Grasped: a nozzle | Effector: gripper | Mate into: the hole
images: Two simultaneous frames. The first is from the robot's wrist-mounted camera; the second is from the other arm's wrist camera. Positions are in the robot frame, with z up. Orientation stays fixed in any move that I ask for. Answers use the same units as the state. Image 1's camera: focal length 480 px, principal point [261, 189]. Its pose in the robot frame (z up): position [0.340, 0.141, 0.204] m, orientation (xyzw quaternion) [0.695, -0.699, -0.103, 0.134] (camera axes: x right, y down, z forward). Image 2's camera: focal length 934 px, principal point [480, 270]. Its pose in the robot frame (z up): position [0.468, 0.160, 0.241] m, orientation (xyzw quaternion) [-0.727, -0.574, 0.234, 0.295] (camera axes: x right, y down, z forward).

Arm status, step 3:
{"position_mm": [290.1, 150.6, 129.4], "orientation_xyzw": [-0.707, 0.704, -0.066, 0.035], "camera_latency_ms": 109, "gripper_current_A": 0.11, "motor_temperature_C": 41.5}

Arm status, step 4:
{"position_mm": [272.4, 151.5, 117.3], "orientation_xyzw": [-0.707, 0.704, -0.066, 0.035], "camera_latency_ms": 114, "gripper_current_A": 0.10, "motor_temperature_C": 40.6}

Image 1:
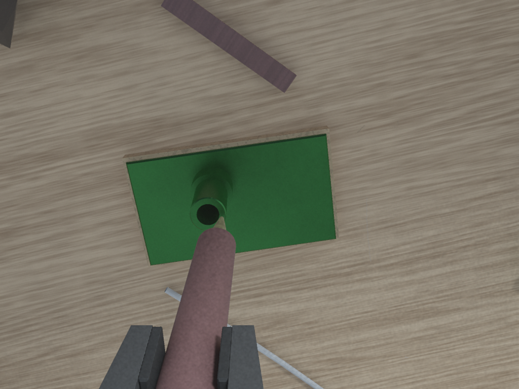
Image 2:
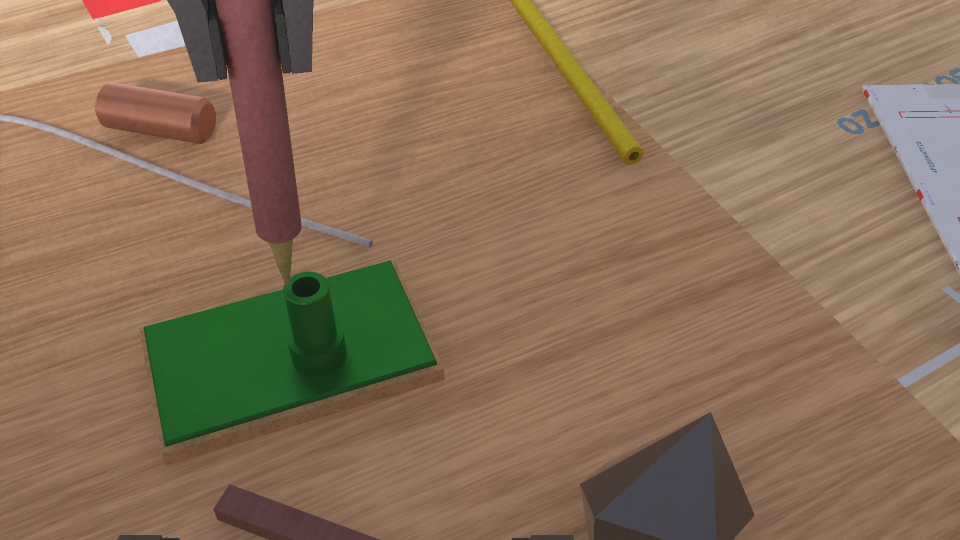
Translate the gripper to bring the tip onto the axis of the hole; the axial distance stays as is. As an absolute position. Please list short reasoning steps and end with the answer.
Now at [272.4, 151.5, 117.3]
Move by [0.7, 5.1, 0.0]
x: 272.4 + 0.7 = 273.1
y: 151.5 + 5.1 = 156.6
z: 117.3 + 0.0 = 117.3
Answer: [273.1, 156.6, 117.3]

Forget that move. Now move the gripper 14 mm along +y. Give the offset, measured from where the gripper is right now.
[0.0, 14.0, 0.0]
